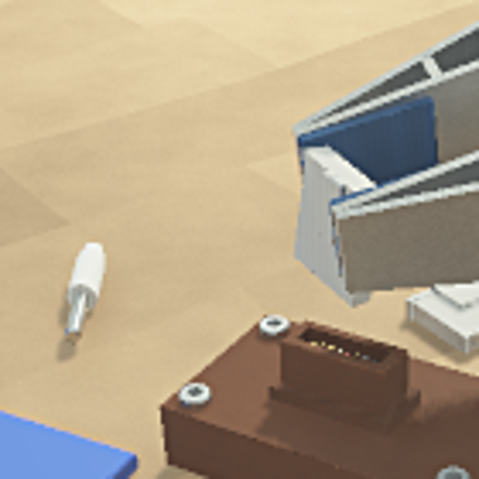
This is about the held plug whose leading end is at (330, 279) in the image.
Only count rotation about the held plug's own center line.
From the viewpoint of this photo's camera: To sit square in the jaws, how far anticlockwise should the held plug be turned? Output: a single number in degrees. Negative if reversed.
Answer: -21
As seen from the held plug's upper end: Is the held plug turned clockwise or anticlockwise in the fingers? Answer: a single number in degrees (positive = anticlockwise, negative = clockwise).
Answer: 21
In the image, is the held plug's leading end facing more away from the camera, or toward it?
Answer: Away
